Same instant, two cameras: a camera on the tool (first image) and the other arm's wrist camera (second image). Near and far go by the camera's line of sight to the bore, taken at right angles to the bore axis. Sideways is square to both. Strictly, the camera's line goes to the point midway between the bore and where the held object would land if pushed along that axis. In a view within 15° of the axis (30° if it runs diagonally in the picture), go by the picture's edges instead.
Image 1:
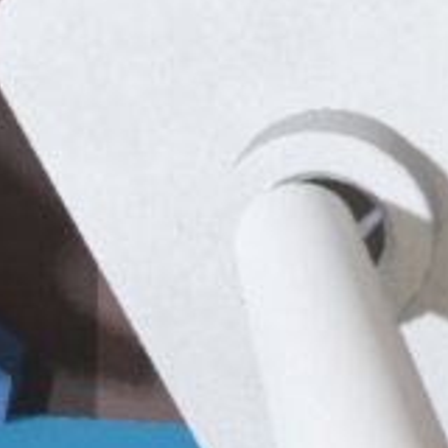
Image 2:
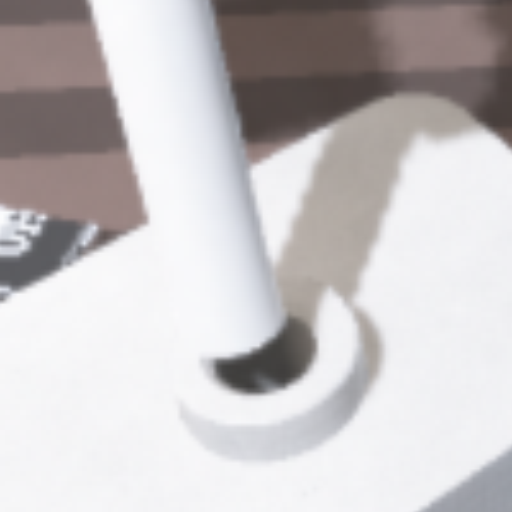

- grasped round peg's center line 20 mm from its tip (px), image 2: (196, 183)
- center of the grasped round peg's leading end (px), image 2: (234, 333)
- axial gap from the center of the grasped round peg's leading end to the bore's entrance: 5.3 mm
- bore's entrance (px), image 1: (322, 239)

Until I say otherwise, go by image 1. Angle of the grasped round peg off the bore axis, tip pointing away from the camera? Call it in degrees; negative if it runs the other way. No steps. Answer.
7

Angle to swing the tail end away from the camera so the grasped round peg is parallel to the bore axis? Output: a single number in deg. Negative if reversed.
7
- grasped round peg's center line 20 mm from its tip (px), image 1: (325, 331)
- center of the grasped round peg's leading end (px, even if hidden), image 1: (295, 236)
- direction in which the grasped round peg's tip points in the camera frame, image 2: [0.10, 0.89, 0.44]
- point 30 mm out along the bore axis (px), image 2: (217, 167)
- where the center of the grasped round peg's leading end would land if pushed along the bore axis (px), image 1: (304, 214)

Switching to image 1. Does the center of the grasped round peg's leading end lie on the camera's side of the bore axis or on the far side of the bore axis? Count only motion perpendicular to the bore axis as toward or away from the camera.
camera's side

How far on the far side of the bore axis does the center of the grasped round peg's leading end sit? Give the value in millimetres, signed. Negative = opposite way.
-1.9
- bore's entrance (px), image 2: (263, 346)
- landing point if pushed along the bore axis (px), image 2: (242, 362)

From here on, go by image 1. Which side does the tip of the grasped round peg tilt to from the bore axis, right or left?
left
